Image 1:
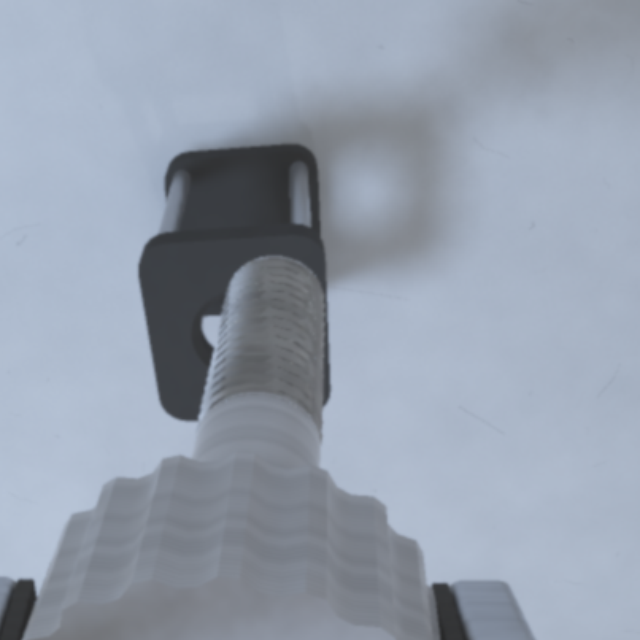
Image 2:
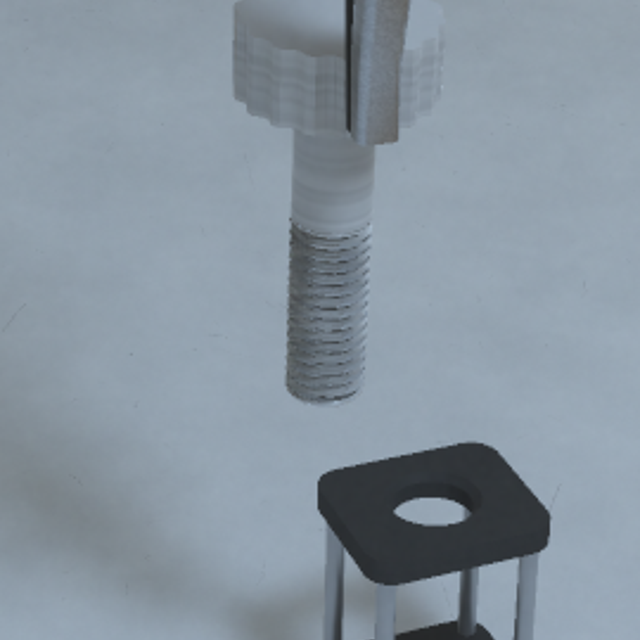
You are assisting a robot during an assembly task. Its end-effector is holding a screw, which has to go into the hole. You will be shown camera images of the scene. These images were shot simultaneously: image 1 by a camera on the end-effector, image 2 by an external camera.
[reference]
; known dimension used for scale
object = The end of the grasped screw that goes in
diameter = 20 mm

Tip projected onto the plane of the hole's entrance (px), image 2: [322, 497]
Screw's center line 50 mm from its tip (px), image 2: [331, 209]

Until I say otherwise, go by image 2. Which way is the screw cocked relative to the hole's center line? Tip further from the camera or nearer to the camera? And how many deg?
Further, 2°

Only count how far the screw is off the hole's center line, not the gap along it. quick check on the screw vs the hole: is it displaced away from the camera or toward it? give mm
toward the camera, 1 mm
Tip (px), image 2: [324, 386]
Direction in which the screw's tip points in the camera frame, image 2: [-0.08, 0.87, 0.49]
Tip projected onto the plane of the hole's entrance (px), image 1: [276, 233]
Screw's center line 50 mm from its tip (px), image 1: [257, 451]
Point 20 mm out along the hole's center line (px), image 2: [436, 430]
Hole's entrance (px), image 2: [433, 497]
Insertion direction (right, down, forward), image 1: [0.04, -0.58, 0.81]
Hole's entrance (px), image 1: [241, 336]
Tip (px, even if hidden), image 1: [275, 299]
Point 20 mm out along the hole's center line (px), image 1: [238, 379]

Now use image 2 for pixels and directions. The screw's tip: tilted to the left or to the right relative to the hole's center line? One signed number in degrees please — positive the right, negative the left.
-1

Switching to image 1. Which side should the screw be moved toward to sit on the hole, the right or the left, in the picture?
left

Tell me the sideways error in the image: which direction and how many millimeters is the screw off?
Right, 7 mm
